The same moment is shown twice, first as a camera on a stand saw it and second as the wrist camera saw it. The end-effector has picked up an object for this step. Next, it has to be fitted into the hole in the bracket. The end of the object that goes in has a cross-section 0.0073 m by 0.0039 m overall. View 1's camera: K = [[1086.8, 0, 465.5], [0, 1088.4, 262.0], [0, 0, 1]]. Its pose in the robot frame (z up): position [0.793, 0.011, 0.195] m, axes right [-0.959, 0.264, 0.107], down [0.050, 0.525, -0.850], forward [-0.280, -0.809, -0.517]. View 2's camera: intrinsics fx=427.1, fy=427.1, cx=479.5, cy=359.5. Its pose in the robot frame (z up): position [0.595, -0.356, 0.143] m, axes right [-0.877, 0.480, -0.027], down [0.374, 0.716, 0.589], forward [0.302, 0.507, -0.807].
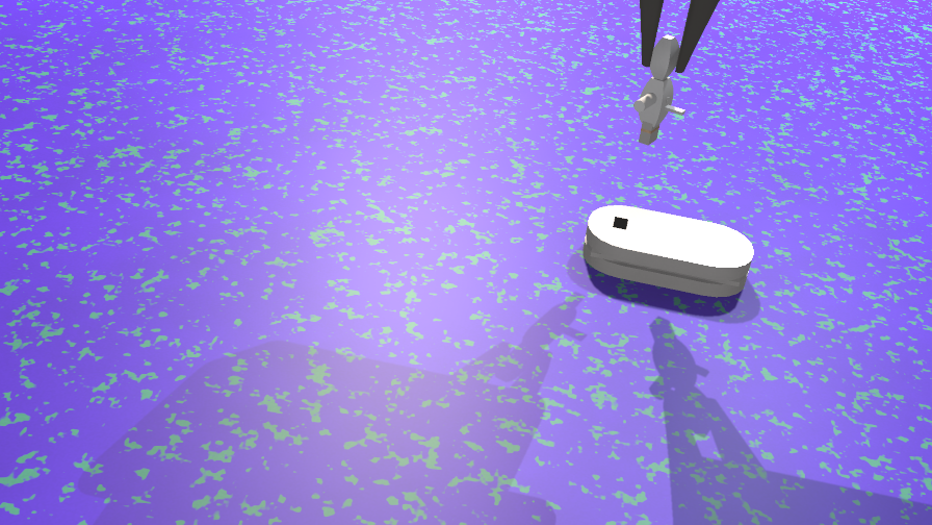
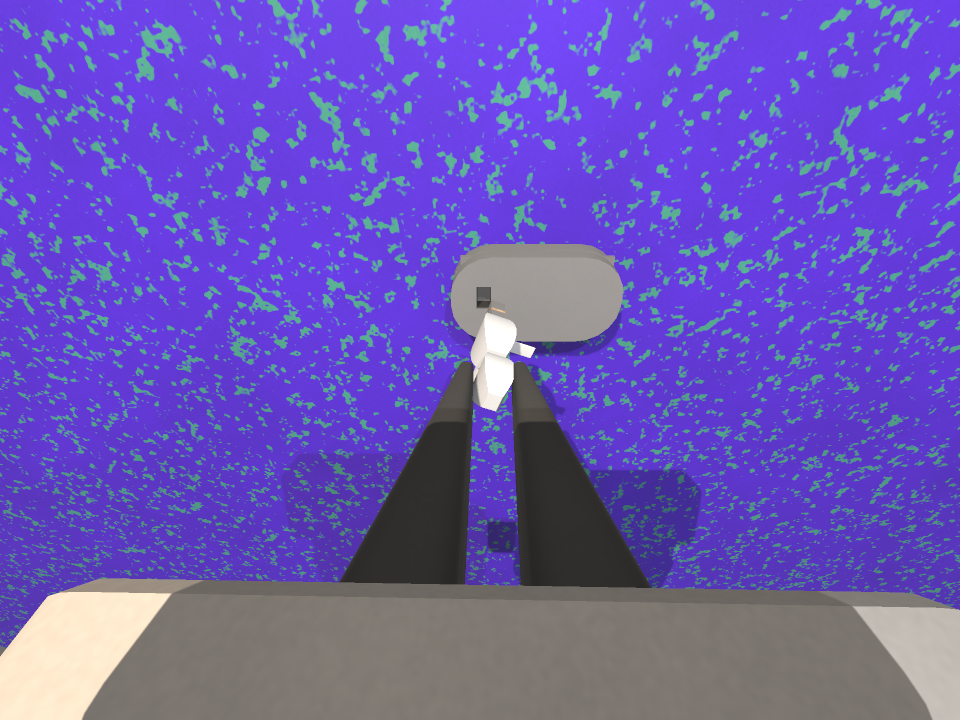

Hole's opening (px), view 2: [483, 297]

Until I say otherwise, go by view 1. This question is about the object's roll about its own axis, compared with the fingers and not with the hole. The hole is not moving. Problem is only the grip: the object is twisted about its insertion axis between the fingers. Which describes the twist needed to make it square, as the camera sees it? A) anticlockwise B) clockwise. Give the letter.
A
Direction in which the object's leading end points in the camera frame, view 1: [-0.11, 0.86, 0.50]
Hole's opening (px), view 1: [620, 223]

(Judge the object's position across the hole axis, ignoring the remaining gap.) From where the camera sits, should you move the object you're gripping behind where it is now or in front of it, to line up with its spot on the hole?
In front
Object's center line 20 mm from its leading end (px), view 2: [493, 353]
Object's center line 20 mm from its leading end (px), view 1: [658, 87]
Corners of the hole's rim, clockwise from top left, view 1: [615, 216], [627, 219], [625, 229], [613, 226]
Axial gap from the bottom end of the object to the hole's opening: 28.5 mm

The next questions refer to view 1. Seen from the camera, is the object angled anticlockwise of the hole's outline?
No

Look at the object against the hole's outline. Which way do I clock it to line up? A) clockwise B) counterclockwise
B
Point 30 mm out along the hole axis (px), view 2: [481, 347]
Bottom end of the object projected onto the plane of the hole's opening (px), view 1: [632, 211]
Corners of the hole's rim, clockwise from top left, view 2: [476, 287], [490, 287], [490, 307], [477, 307]
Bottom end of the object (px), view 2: [493, 312]
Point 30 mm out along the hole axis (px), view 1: [636, 147]
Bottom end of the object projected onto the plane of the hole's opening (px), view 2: [493, 269]

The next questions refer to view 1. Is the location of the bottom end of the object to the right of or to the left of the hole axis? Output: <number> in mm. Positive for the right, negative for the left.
+3.4

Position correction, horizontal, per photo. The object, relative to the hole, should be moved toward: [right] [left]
Left
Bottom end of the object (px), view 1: [647, 141]

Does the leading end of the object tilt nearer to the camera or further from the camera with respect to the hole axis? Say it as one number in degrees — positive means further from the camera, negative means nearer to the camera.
-1
